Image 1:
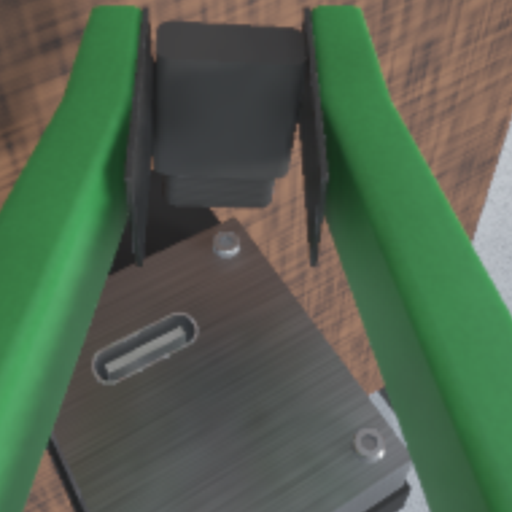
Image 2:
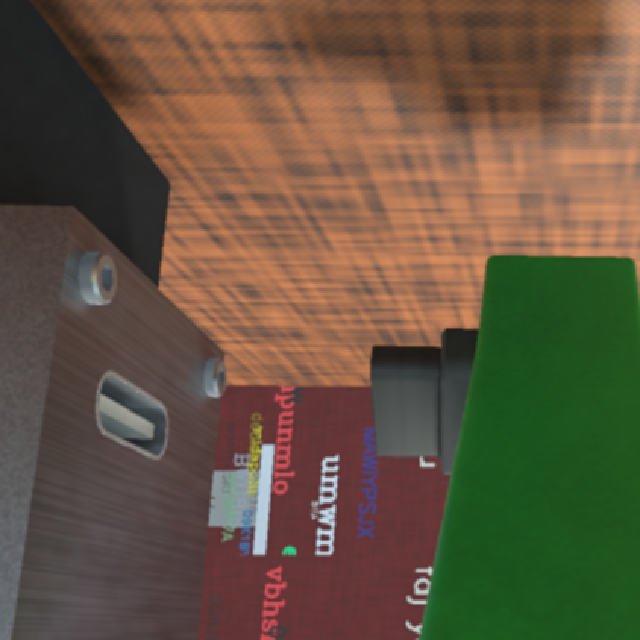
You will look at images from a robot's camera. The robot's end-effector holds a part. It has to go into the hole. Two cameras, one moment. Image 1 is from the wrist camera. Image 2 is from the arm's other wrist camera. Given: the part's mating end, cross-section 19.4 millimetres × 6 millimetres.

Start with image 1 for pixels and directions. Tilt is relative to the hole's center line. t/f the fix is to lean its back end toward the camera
true
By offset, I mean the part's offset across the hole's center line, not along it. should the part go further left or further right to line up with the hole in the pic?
further left
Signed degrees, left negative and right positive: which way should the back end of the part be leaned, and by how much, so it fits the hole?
-3°
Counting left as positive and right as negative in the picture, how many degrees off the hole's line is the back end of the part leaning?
-3°
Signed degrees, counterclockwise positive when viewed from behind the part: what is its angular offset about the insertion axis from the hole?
-31
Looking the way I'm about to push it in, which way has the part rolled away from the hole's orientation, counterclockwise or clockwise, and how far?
Clockwise, 31°.
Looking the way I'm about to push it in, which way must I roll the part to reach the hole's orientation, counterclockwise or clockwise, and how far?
Counterclockwise, 31°.
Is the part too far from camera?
Yes
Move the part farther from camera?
No
